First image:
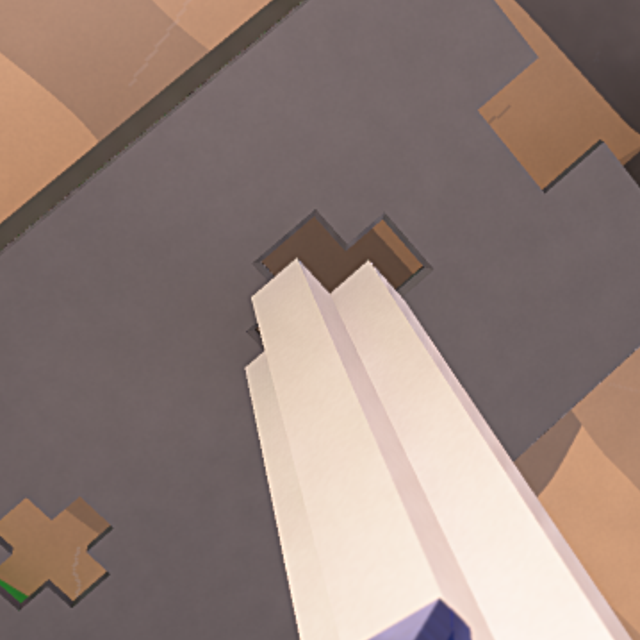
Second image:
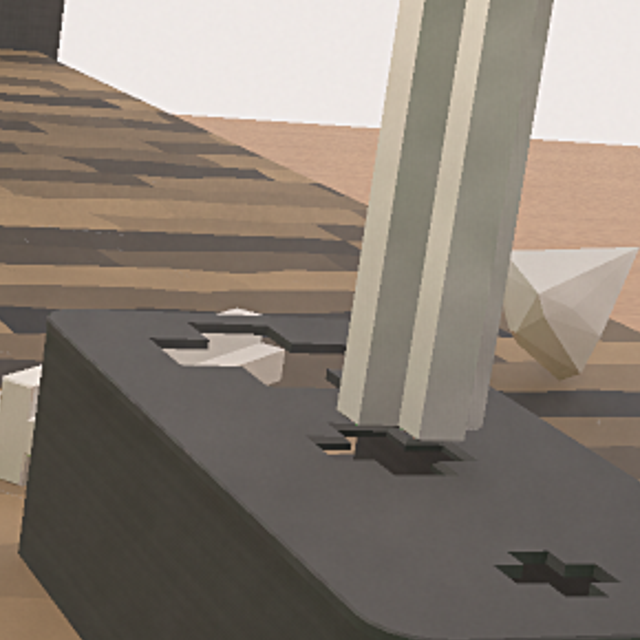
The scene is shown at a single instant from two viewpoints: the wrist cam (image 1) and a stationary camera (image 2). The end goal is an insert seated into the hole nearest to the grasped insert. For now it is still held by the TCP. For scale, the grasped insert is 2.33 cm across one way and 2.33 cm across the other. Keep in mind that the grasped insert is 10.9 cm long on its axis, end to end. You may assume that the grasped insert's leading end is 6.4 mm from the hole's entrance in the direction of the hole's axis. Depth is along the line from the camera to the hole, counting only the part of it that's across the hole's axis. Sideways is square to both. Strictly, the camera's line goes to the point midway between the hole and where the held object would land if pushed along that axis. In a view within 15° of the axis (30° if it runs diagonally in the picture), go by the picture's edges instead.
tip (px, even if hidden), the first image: (325, 332)
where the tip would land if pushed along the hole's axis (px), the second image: (403, 457)
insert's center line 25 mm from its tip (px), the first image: (352, 397)
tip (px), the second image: (409, 421)
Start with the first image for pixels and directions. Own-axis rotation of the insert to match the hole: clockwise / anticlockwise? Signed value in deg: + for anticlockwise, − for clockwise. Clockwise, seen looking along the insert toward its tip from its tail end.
0
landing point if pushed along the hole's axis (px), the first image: (320, 318)
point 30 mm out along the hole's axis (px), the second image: (420, 278)
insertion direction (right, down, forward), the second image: [-0.15, 0.97, 0.20]
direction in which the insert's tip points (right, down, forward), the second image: [-0.15, 0.97, 0.19]
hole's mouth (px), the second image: (392, 448)
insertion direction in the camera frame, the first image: [-0.27, -0.15, 0.95]
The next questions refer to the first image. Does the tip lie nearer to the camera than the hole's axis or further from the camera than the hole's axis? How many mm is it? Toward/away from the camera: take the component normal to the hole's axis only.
1 mm further
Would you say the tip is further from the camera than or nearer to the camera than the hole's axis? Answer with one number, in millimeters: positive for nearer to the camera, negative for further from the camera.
-1
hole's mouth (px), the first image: (341, 300)
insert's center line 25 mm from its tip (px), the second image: (432, 277)
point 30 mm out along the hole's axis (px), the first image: (374, 371)
